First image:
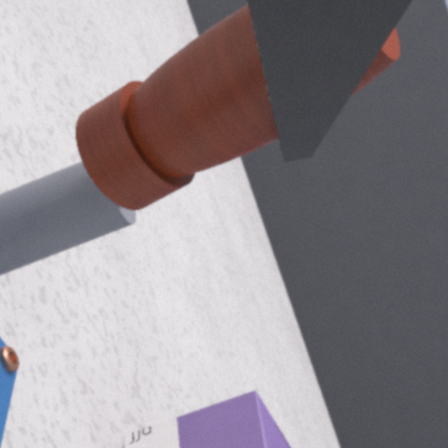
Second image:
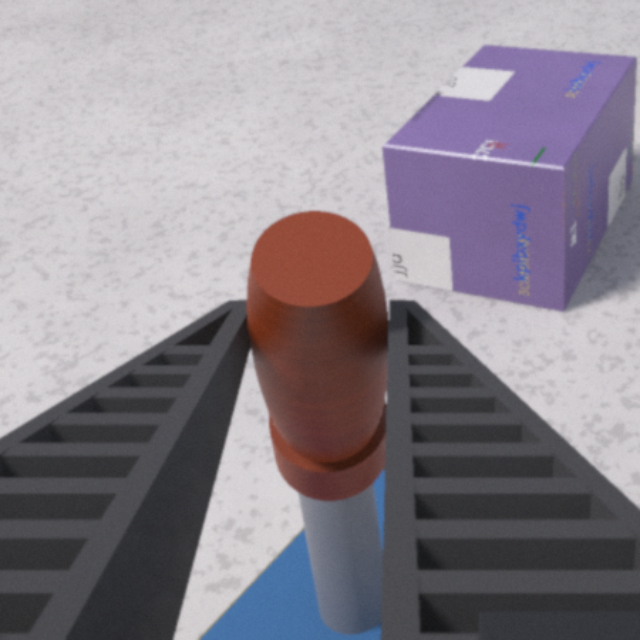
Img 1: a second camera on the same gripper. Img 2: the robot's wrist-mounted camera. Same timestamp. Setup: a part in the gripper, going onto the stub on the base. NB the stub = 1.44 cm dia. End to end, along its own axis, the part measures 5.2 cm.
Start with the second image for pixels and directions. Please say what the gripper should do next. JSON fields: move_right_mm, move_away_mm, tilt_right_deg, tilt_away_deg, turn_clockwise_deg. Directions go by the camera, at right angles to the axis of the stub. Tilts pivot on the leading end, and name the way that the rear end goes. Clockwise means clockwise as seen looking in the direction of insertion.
{"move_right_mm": -0.3, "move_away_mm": 13.3, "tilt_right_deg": -1, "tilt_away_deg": 20, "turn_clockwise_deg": 0}
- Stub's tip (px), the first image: (119, 188)
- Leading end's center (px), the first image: (115, 160)
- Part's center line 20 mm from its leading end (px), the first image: (204, 108)
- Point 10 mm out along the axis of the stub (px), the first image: (167, 169)
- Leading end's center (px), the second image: (331, 448)
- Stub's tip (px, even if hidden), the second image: (325, 417)
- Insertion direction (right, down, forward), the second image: [0.08, 0.86, 0.50]
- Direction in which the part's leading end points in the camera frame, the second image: [0.00, 0.65, 0.76]
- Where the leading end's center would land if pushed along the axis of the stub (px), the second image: (334, 467)
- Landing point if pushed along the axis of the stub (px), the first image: (91, 169)

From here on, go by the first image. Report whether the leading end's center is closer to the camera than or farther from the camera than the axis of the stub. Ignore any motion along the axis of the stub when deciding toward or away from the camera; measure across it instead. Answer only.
Closer

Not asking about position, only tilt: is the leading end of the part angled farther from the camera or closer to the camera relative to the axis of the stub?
Farther

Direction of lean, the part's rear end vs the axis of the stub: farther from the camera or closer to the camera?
Closer
